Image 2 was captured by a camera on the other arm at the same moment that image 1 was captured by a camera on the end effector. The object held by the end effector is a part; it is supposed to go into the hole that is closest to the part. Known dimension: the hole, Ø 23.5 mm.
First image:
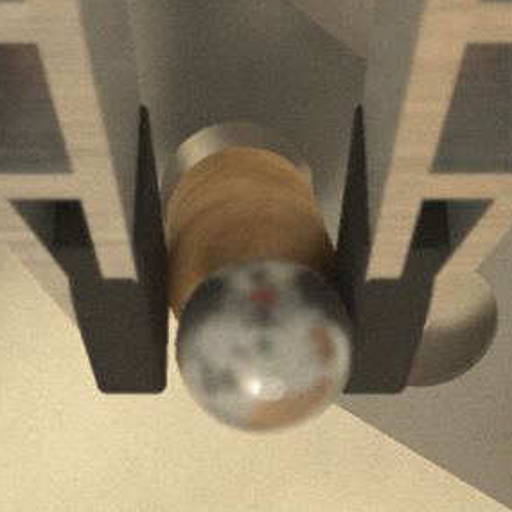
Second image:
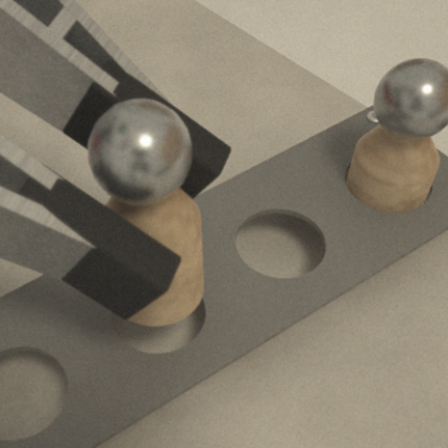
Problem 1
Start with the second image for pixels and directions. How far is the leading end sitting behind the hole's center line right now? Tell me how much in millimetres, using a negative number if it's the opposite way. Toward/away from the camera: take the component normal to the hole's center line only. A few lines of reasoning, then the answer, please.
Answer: The second image: leading end at (157, 289), hole at (157, 311)
The first image: leading end at (242, 222), hole at (237, 199)
Let g be the gap along the axis, d the offset away from the second image's camera, and s the offset to the right in the second image
s ≈ 0.2 mm
In the second image it looks 5.2 mm out along the axis: 0.55 g + 0.83 d = 5.2
In the first image it looks 0.5 mm across the axis (right is positive): 0.93 d + 0.36 s = 0.5
Solving: g = 8.8 mm, d = 0.5 mm
Answer: 0.5
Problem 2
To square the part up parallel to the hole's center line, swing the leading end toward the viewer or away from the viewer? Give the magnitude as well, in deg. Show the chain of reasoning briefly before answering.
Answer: Leading end at (157, 289)
50 mm back along its center line: (134, 113)
If it were straight, that would be at (146, 121)
The difference has a component of 9.6 px away from the viewer
At about 3.72 px/mm, that's 9.6 / 3.72 = 2.6 mm
Its tail end leans asin(2.6 / 50) = 3° that way, so its leading end points toward the viewer
Answer: away, 3°
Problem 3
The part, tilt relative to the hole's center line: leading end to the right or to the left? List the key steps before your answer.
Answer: Leading end at (157, 289)
50 mm back along its center line: (134, 113)
If it were straight, that would be at (146, 121)
The difference has a component of 11.5 px to the left
At about 5.69 px/mm, that's 11.5 / 5.69 = 2.0 mm
Its tail end leans asin(2.0 / 50) = 2° that way, so its leading end points to the right
Answer: right
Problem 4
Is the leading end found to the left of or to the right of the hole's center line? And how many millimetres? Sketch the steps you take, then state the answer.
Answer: Leading end at (157, 289), hole at (157, 311)
Gap along the axis ≈ 8.8 mm
Pushed straight in, it lands at (158, 310)
Its miss has a component of 0.9 px to the right
Scale that way ≈ 4.07 px/mm
Offset = 0.9 / 4.07 = 0.2 mm
Answer: right, 0.2 mm
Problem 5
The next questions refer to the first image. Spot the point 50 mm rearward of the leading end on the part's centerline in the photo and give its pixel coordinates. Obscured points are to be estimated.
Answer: (271, 385)
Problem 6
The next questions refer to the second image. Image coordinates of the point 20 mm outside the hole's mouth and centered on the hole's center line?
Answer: (154, 261)
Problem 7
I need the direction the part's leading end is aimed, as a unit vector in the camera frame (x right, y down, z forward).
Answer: [0.10, 0.65, 0.75]
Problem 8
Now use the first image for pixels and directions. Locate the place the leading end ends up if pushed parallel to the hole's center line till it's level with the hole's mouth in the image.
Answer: (240, 199)
